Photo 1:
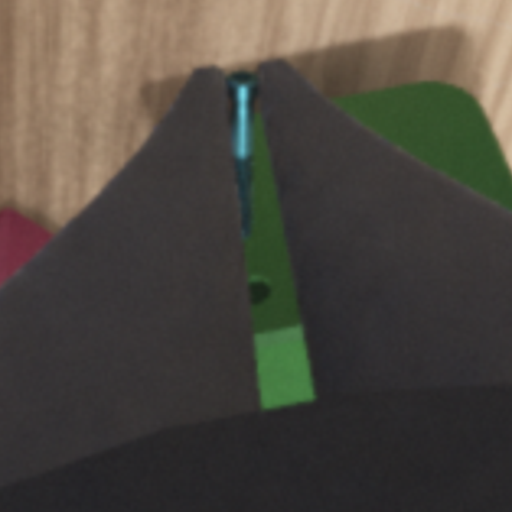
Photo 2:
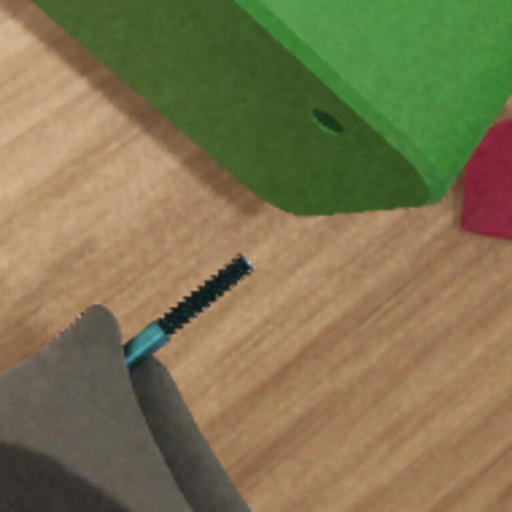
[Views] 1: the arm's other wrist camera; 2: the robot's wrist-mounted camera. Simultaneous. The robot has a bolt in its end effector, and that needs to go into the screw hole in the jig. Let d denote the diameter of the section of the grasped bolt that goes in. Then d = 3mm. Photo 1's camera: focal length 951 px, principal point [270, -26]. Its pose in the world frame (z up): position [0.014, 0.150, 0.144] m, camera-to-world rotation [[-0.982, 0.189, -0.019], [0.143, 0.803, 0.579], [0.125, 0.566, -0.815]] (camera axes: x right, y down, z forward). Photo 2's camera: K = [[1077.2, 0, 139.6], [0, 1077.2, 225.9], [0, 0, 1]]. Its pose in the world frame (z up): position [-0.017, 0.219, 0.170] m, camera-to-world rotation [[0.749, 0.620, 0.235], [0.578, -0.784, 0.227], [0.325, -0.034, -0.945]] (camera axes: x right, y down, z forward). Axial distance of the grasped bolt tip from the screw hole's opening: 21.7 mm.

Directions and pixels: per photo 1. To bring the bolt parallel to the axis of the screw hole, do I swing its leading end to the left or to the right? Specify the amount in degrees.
13 degrees right

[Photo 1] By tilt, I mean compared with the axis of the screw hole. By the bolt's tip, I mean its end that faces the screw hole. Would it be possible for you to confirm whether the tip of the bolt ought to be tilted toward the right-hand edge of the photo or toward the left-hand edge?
It ought to be tilted toward the right-hand edge.

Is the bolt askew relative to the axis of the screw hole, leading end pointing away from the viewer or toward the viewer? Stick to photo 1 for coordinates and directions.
Toward

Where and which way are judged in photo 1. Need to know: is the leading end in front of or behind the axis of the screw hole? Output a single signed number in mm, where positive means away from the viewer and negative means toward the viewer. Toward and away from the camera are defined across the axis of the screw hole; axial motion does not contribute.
-6.9

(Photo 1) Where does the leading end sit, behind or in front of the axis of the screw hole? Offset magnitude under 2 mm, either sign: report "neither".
In front
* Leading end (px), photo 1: [240, 233]
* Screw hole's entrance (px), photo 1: [255, 290]
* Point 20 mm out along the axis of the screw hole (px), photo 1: [233, 202]
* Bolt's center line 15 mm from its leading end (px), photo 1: [241, 131]
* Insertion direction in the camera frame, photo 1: [0.14, 0.80, 0.58]
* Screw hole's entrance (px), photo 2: [326, 122]
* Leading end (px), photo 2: [247, 261]
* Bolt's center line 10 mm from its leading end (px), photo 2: [176, 318]
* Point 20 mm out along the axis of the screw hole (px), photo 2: [234, 253]
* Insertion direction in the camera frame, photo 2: [0.58, -0.78, 0.23]
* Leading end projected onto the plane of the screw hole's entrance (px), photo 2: [352, 112]
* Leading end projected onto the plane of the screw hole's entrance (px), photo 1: [265, 329]
